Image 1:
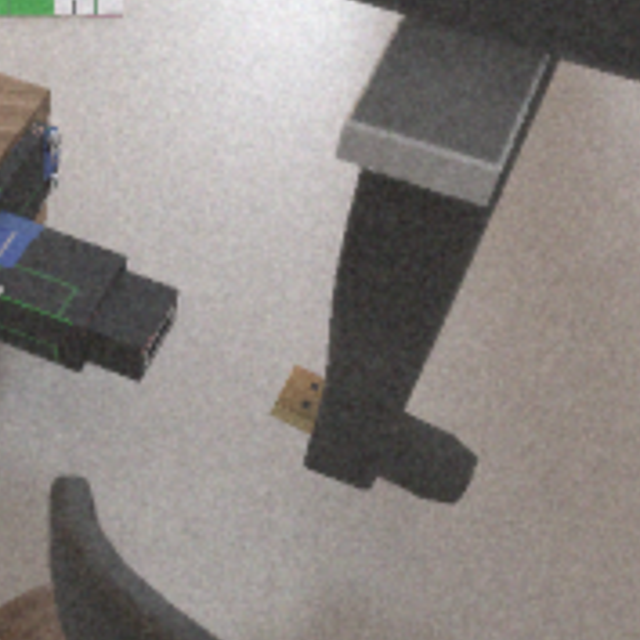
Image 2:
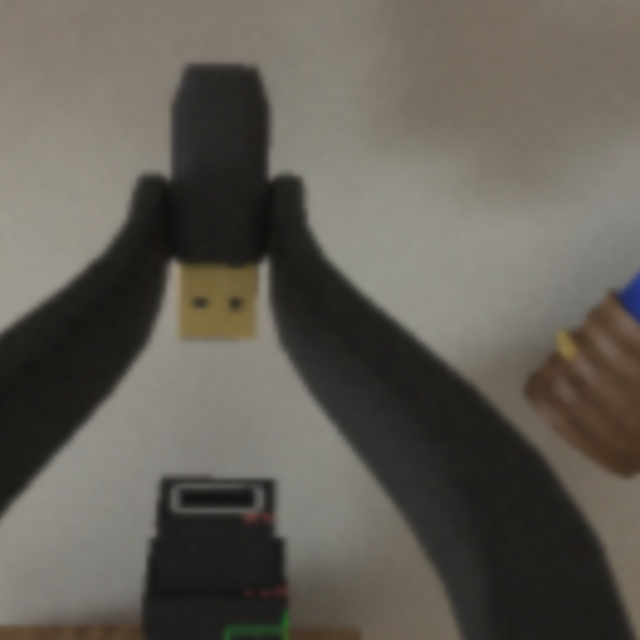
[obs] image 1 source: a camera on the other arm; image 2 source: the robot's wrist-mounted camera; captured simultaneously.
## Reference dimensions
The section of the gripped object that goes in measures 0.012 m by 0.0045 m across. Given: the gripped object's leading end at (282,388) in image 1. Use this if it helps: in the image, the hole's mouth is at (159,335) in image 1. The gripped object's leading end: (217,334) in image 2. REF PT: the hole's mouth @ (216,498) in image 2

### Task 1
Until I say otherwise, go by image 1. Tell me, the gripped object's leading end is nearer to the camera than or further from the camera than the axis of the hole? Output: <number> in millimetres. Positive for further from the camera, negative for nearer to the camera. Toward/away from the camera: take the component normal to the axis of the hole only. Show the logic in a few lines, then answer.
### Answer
Image 1: tip at (282,388), hole at (159,335)
Image 2: tip at (217,334), hole at (216,498)
Let g be the gap along the axis, d the offset away from image 1's camera, and s the offset downward in image 1
s ≈ 1.3 mm
In image 1 it looks 27.7 mm out along the axis: 0.98 g + 0.2 d = 27.7
In image 2 it looks 0.0 mm across the axis (right is positive): -0.6 d + 0.8 s = 0.0
Solving: g = 27.9 mm, d = 1.7 mm
So: 1.7

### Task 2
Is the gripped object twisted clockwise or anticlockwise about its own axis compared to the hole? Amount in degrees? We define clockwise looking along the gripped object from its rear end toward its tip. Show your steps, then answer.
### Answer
Across its tip, its midline runs from (271,409) to (292,368)
Matched to the hole, that would run from (271,409) to (292,368)
So it's rolled about 0°
So: 0°

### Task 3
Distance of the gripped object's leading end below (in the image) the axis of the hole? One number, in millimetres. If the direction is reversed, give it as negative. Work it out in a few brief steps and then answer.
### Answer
Tip at (282,388), hole at (159,335)
Gap along the axis ≈ 28.0 mm
Pushed straight in, it lands at (158,341)
Its miss has a component of 5.9 px toward the bottom of the picture
Scale that way ≈ 4.7 px/mm
Offset = 5.9 / 4.7 = 1.3 mm
So: 1.3

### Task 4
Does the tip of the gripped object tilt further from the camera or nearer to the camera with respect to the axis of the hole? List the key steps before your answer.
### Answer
If it were straight, the gripped object would be seen about 84° from end-on
It's seen about 91° from end-on
Its rear end leans 91 - 84 = 7° further from the camera, so its tip points nearer to the camera
So: Nearer

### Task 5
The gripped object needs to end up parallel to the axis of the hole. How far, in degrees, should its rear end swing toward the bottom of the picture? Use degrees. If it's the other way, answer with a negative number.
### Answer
-6

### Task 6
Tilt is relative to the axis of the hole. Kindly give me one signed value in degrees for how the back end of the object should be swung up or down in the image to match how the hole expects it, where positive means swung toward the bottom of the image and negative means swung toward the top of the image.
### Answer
-6°

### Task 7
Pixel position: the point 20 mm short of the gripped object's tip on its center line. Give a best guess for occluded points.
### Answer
(370,433)

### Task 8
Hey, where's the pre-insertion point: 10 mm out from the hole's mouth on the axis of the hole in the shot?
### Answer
(203,352)

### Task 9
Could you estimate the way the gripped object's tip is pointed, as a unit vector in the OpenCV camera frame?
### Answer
[-0.87, -0.46, 0.16]

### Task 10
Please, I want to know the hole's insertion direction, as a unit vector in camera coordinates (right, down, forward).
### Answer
[-0.89, -0.37, 0.29]

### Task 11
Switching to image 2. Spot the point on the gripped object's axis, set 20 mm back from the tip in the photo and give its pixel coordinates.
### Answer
(219,207)

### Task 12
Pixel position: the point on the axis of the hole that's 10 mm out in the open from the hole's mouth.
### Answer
(216,443)

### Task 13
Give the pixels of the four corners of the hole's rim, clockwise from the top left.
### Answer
(178,489), (255,489), (255,507), (177,507)

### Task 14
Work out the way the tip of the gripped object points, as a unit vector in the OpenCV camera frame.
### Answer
[-0.02, 0.99, 0.16]

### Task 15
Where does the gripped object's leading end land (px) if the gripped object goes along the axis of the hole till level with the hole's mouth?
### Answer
(217,490)
